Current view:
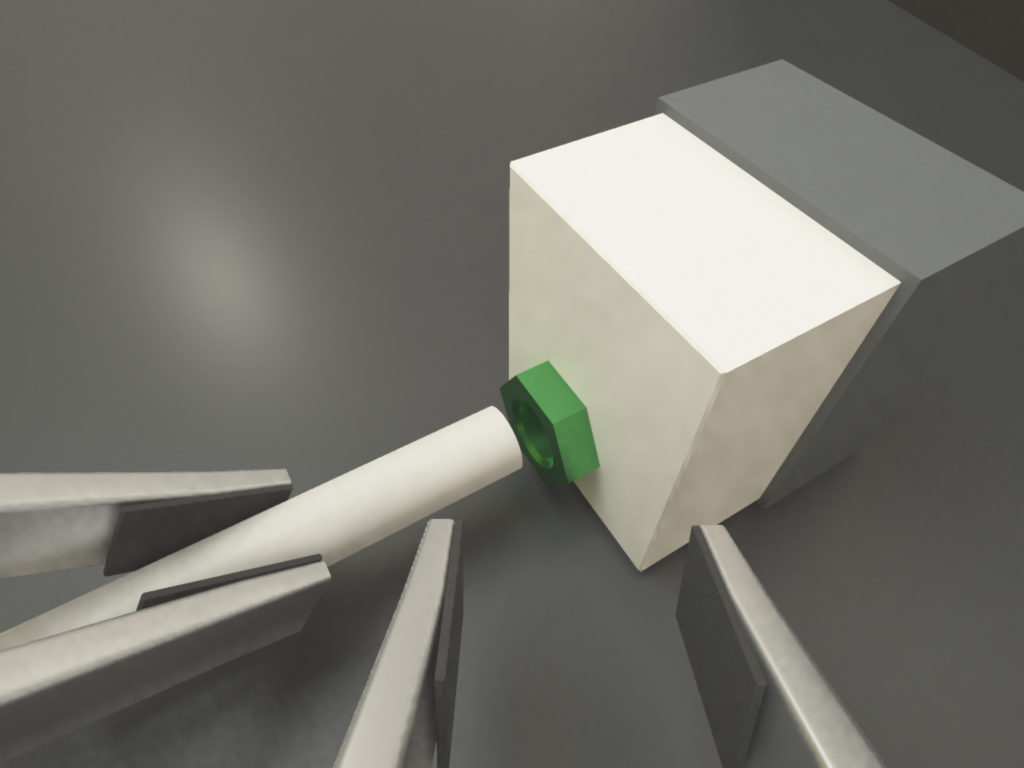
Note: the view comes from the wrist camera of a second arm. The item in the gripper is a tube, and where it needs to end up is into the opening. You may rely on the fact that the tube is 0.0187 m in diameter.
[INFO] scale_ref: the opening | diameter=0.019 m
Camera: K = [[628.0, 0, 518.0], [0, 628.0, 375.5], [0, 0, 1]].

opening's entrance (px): (531, 433)
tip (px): (504, 437)
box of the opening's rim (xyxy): [514, 402, 550, 463]
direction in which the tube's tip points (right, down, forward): [0.86, -0.39, 0.33]
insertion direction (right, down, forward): [0.86, -0.39, 0.33]
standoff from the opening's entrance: 8.8 mm
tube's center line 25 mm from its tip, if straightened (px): (421, 478)
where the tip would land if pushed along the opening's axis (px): (532, 424)
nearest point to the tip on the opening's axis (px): (504, 446)
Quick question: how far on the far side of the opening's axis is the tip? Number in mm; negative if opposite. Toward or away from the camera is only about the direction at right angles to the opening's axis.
-4.0
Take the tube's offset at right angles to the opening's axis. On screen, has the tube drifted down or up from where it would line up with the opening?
Up
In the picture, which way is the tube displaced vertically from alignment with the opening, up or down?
Up
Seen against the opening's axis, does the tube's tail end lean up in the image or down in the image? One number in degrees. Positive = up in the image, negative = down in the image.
0
